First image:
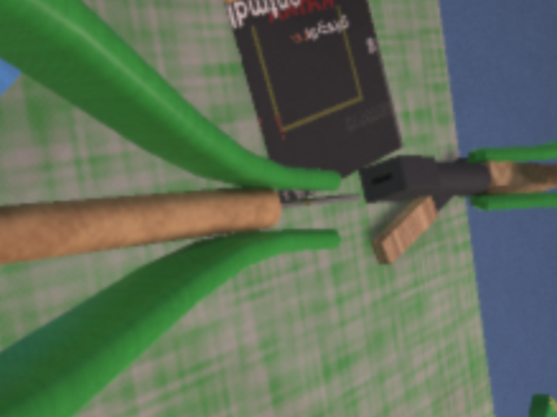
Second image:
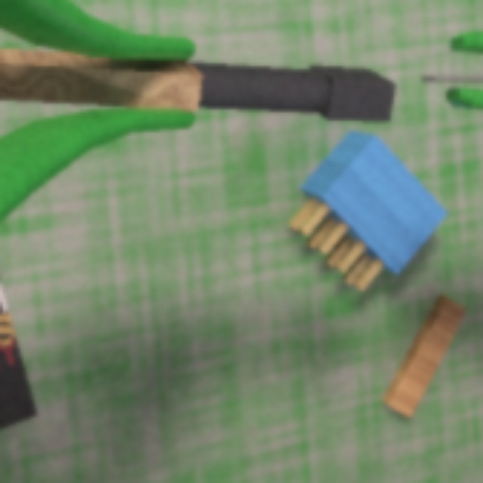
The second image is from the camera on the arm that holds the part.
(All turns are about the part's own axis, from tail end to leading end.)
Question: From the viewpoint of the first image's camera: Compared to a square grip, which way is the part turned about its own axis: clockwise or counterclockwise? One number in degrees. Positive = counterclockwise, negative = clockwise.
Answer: 15
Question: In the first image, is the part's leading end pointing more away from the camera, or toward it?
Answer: toward
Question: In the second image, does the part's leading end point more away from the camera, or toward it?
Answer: away
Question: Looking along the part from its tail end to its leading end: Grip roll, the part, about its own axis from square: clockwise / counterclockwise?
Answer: clockwise
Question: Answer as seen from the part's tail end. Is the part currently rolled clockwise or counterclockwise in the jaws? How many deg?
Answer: 15 degrees clockwise
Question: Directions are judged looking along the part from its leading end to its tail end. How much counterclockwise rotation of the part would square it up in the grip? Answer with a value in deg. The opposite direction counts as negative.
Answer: -15
